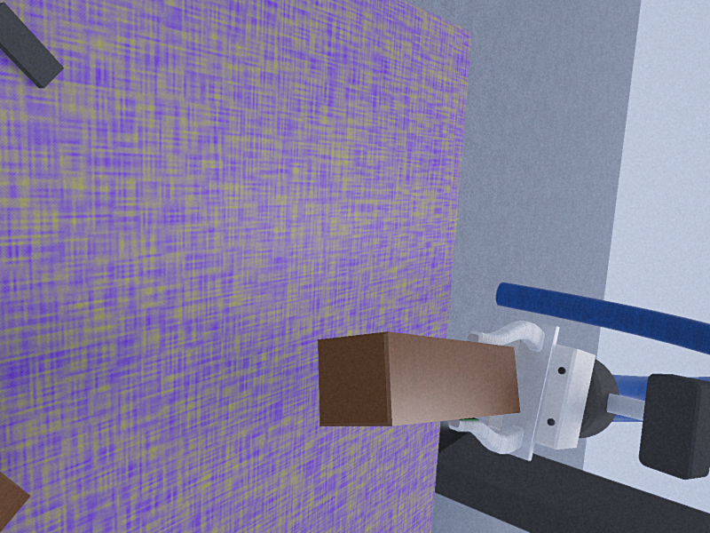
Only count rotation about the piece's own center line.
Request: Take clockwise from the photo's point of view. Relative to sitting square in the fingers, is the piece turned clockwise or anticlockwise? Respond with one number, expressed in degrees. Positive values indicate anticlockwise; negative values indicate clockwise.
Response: 17.2
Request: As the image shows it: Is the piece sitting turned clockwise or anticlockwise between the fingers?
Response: anticlockwise
